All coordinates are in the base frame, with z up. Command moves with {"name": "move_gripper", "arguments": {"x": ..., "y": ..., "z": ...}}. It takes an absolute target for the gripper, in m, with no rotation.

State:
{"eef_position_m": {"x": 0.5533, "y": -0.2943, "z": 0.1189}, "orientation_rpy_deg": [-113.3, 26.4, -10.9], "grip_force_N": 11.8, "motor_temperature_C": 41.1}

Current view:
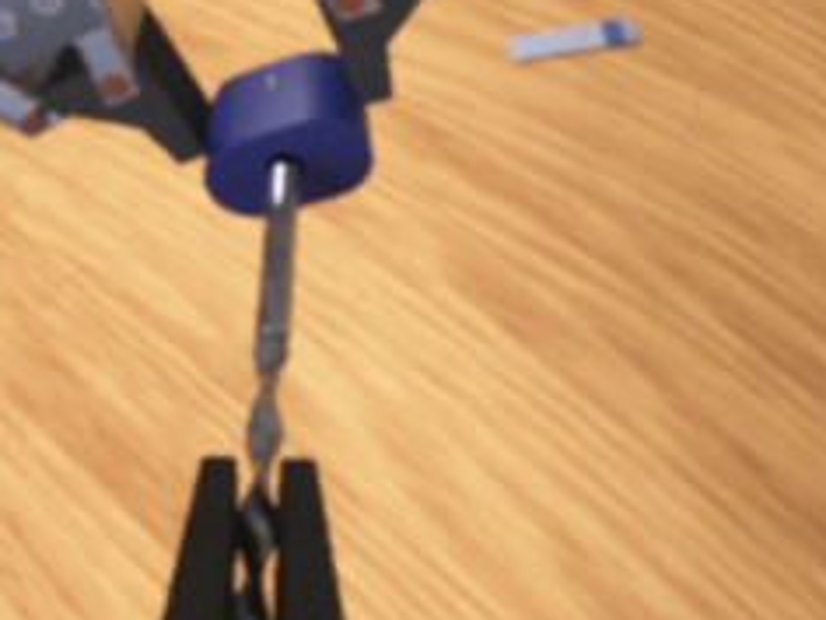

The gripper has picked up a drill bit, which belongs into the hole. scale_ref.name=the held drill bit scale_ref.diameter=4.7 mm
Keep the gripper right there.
{"name": "move_gripper", "arguments": {"x": 0.5533, "y": -0.2943, "z": 0.1189}}
